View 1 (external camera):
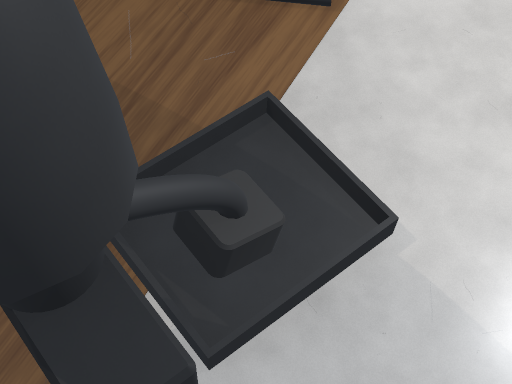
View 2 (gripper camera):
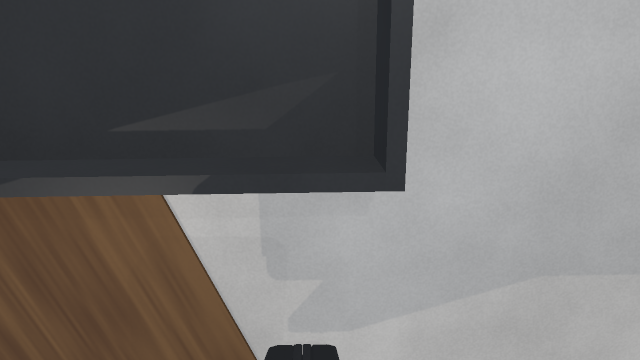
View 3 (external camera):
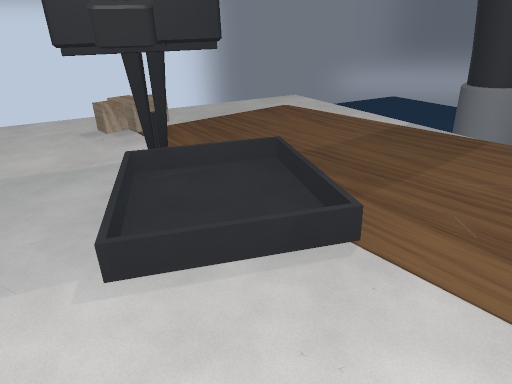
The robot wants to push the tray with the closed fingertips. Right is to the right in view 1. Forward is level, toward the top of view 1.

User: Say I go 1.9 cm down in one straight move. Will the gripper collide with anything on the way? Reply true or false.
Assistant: true
